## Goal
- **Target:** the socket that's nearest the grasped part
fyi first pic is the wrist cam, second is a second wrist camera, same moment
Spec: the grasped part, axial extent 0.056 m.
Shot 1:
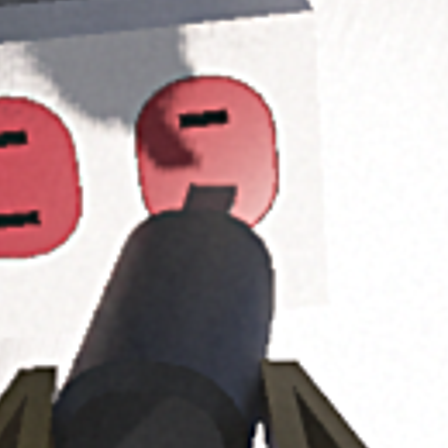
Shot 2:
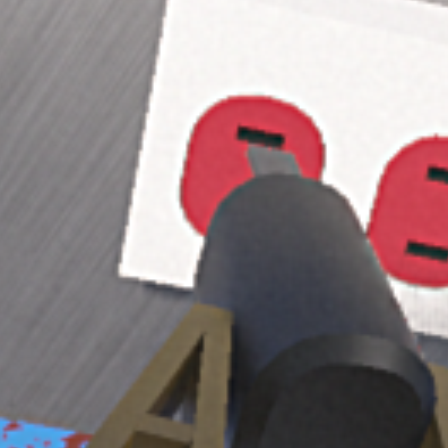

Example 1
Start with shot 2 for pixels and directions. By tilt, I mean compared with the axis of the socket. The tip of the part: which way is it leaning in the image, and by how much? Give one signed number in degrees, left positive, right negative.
10°
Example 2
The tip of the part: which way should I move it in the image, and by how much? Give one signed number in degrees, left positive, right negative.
-10°
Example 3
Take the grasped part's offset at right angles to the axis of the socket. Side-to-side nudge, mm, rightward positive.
-0.8 mm
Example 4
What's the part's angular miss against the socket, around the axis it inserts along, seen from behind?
4 degrees clockwise
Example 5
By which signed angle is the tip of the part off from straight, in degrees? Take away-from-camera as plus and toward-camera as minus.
-2°
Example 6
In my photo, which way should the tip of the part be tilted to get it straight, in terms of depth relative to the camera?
Away from the camera
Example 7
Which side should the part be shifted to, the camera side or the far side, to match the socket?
The far side, 4.2 mm.
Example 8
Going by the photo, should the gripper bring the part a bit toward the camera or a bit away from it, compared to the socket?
A bit away from the camera, 4.2 mm.
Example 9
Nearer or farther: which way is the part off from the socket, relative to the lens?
Nearer
